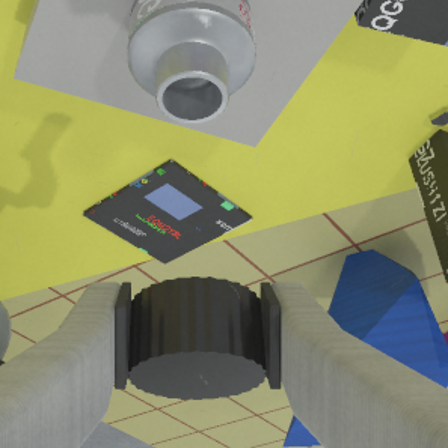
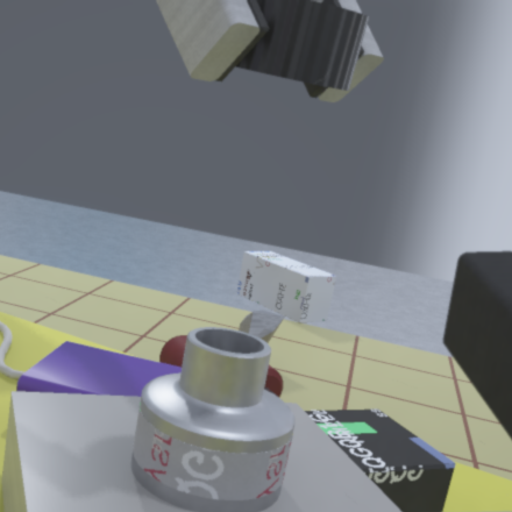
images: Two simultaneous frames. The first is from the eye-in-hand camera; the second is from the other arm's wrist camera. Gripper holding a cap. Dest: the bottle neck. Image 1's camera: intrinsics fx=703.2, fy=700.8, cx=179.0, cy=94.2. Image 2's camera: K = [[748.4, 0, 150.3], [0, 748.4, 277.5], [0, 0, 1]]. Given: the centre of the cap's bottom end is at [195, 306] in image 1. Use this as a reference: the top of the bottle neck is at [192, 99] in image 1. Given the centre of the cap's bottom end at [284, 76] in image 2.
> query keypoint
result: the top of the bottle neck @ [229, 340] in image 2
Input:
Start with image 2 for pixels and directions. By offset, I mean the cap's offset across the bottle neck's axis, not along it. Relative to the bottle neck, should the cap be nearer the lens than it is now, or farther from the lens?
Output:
Farther
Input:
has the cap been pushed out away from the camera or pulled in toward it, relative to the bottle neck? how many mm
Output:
pulled in toward the camera, 1.5 mm
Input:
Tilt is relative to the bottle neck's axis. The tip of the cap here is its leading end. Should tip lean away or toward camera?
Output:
toward
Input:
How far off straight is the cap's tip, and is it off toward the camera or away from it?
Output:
3°, away from the camera
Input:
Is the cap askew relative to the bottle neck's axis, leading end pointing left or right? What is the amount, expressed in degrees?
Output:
Left, 4°
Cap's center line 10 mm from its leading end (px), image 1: [196, 353]
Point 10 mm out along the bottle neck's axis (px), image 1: [192, 126]
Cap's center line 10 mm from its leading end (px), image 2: [296, 28]
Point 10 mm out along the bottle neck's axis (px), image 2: [236, 300]
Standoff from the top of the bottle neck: 6.04 cm
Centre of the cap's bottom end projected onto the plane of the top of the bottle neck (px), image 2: [235, 343]
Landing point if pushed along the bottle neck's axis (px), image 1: [192, 104]
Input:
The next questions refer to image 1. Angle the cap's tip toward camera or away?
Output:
away
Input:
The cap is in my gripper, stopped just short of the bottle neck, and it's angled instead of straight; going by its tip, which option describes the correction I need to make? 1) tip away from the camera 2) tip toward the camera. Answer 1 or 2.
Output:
1
